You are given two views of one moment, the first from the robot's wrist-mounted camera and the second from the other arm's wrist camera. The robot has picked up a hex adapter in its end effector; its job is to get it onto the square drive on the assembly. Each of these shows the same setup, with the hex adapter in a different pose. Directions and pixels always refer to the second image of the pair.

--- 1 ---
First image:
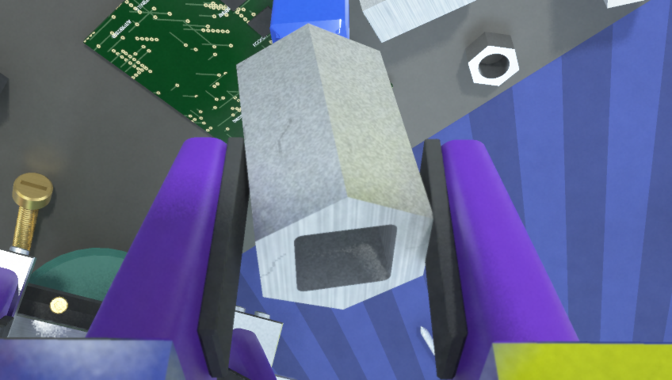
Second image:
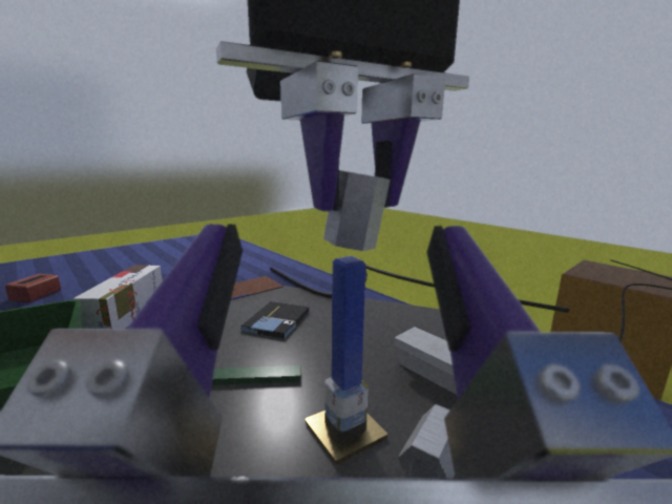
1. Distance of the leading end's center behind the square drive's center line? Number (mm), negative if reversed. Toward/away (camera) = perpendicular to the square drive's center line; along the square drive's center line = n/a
0.1

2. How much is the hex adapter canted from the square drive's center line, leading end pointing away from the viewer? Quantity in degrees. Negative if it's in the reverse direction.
-3

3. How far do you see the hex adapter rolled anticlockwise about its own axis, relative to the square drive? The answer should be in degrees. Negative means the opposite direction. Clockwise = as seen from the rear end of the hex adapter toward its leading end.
-5
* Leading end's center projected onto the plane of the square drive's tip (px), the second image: (349, 259)
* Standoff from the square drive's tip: 8.0 mm

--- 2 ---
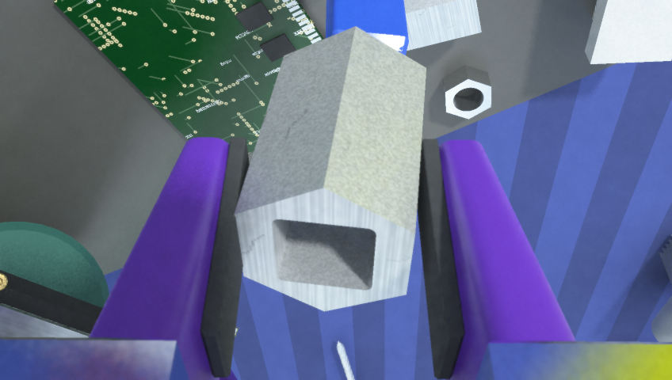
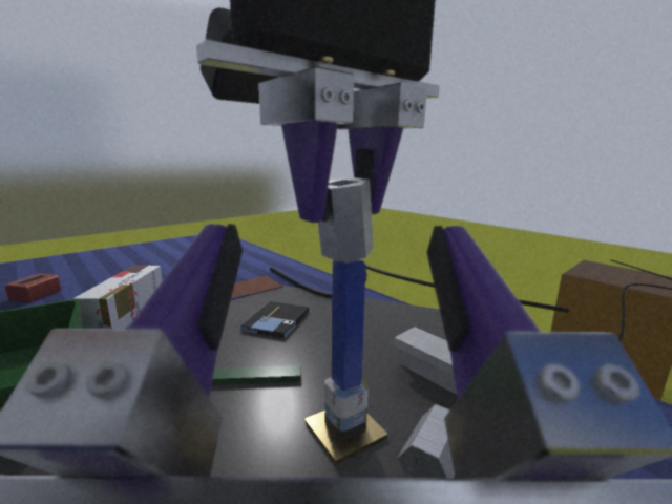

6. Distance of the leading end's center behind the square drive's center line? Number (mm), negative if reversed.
-2.3

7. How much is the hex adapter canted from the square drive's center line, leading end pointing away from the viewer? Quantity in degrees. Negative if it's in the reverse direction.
5

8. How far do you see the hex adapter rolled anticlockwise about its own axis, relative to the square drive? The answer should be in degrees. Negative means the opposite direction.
7
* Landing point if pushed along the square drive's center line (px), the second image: (347, 260)
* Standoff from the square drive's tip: 4.4 mm

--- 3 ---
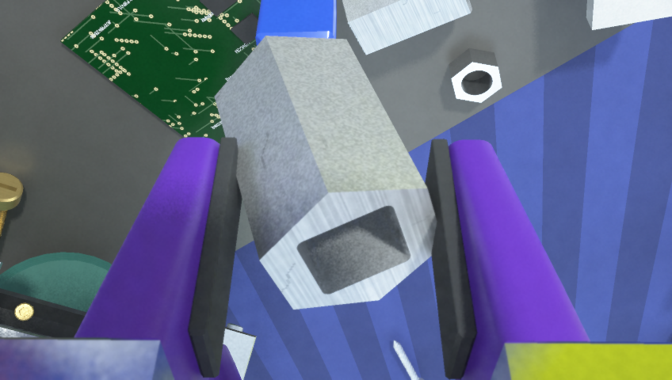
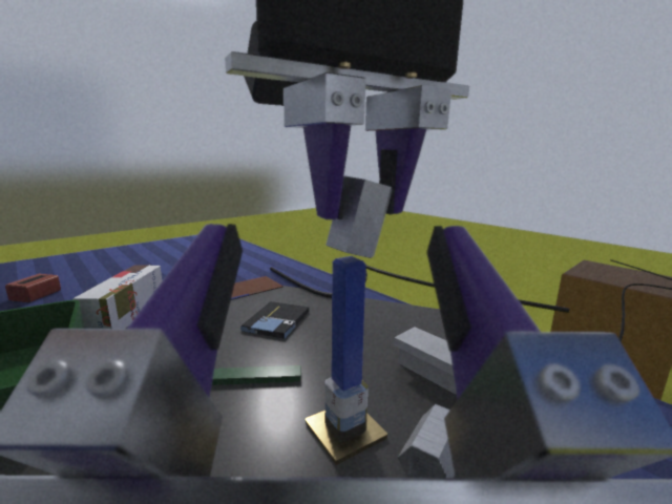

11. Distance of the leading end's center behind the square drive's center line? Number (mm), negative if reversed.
-1.6

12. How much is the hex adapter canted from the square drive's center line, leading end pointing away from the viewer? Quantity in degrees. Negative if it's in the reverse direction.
-10

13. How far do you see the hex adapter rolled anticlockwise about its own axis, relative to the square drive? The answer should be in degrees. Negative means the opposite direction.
15
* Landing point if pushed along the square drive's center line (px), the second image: (350, 260)
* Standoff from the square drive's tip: 4.8 mm
